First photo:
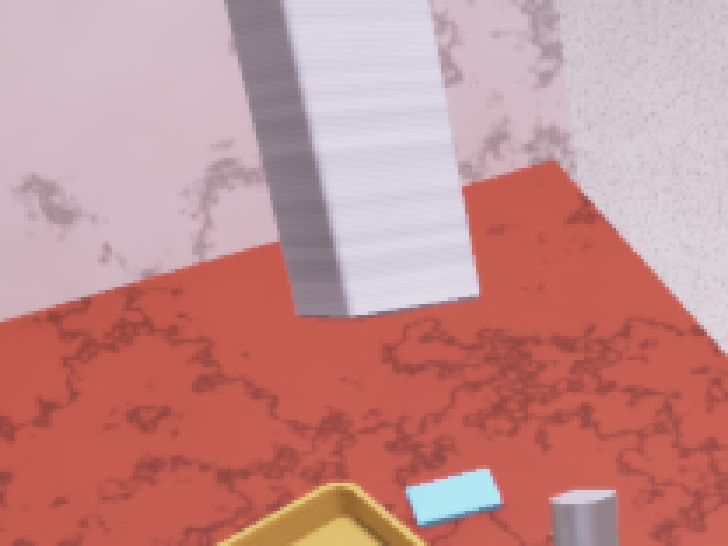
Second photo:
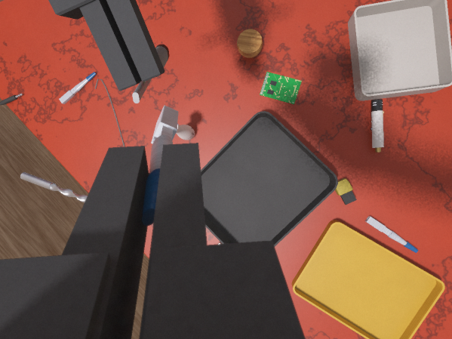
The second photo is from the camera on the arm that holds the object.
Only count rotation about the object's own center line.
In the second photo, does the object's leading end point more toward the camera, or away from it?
Away
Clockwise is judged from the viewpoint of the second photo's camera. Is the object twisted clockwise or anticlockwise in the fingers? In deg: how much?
28° clockwise
